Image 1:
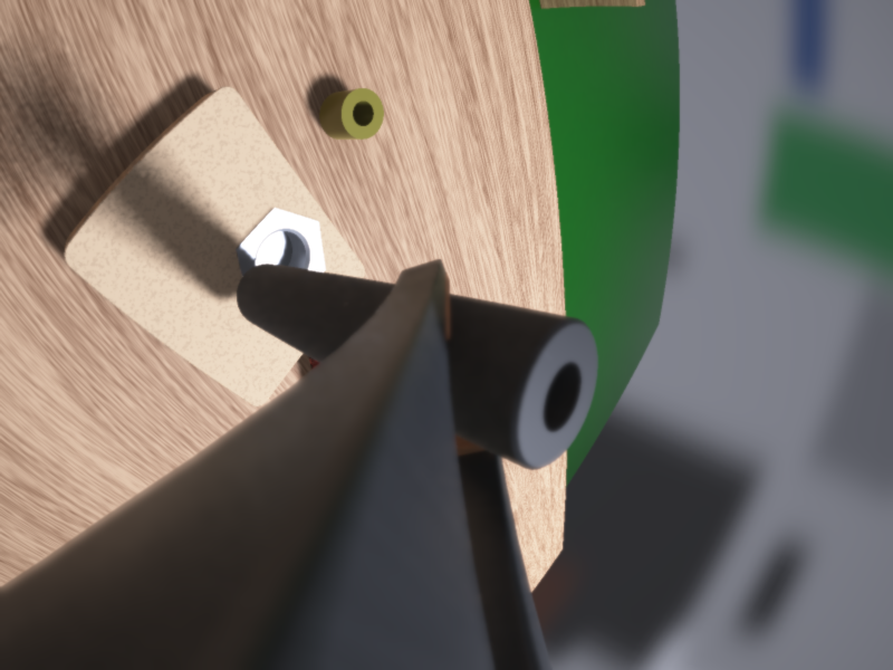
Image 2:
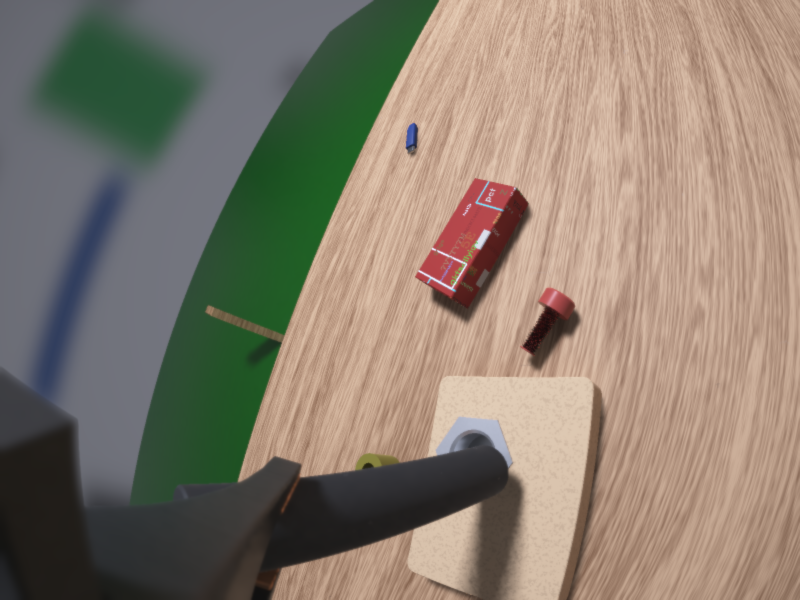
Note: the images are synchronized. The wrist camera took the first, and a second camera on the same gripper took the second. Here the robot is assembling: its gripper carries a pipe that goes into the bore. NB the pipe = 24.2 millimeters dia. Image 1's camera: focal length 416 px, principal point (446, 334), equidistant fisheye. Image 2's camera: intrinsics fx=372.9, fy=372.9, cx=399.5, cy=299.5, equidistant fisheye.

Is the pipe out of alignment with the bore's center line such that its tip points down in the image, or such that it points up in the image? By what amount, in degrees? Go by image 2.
10.4 degrees up
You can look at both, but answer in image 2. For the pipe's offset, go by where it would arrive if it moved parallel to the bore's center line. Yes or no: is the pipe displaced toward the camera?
Yes
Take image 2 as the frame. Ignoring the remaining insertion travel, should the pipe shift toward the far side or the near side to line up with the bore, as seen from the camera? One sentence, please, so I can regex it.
It should shift toward the far side.
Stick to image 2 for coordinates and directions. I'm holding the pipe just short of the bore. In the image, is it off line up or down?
down
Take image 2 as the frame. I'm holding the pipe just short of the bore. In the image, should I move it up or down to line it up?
up
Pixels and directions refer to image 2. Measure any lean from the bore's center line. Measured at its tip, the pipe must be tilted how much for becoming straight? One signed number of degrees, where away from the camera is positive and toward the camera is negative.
+3.6°
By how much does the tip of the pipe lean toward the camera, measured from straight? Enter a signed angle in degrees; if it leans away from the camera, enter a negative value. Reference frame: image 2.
3.6°
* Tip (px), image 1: (266, 294)
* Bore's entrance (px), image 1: (283, 260)
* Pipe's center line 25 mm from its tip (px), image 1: (290, 303)
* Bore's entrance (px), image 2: (471, 456)
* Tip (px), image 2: (484, 471)
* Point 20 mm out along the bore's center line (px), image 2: (449, 455)
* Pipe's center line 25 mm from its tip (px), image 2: (451, 482)
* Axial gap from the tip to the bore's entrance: 16.4 mm
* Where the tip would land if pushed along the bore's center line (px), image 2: (500, 470)
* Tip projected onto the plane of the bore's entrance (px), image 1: (249, 284)
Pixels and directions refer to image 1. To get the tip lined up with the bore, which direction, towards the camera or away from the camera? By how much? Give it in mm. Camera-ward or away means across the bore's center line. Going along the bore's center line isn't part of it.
9.5 mm away
